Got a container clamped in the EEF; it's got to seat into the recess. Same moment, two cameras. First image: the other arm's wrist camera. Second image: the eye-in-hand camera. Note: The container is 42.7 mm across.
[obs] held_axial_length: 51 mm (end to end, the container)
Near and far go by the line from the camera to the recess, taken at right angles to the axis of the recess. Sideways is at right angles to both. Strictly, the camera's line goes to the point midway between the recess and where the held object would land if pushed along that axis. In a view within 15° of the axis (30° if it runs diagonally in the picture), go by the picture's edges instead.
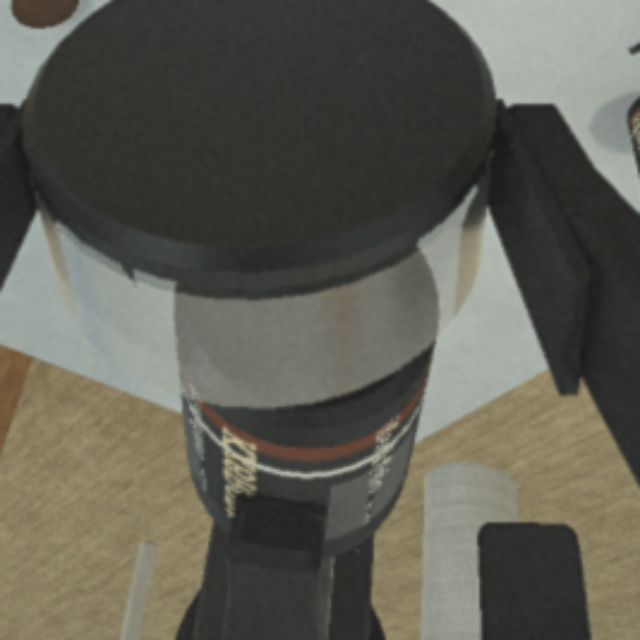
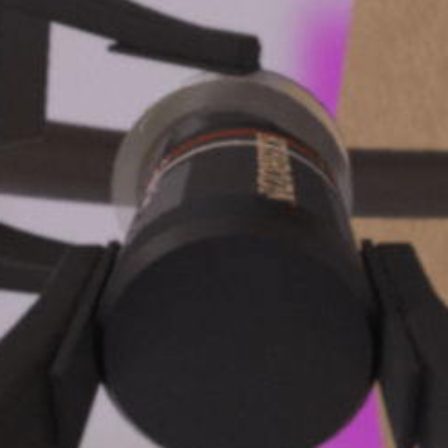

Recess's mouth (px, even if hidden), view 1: (268, 211)
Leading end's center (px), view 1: (306, 287)
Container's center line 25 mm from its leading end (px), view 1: (302, 370)
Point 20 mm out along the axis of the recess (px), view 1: (274, 304)
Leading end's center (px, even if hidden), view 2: (242, 214)
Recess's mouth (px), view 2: (229, 199)
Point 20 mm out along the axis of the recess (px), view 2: (217, 227)
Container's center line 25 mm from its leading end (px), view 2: (240, 270)
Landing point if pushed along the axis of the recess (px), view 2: (252, 183)
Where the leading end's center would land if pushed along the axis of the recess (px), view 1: (302, 183)

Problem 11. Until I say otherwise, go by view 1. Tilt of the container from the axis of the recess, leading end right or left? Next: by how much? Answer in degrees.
3.2° right

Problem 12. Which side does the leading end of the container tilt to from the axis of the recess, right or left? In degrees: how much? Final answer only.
3.2° right

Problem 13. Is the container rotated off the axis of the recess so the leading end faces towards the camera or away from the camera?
Towards

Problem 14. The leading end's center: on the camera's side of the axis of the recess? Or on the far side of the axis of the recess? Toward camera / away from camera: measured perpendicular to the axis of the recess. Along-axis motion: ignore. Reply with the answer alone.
Far side

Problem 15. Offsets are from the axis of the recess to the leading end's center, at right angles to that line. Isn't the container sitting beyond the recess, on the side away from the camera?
Yes

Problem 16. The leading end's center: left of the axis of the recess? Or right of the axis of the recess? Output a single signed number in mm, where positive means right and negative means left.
5.2

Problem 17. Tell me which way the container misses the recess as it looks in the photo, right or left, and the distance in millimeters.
Right, 5.2 millimeters

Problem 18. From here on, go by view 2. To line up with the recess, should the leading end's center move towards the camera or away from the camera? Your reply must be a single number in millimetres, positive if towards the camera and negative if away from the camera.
-6.0

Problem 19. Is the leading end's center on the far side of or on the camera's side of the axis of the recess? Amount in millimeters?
6.0 mm to the camera's side
